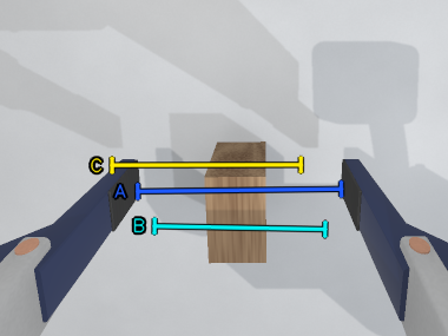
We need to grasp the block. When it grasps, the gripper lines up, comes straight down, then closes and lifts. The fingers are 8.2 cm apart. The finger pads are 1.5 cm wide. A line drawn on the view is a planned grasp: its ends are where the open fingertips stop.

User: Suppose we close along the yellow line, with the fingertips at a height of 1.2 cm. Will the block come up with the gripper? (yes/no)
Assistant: yes
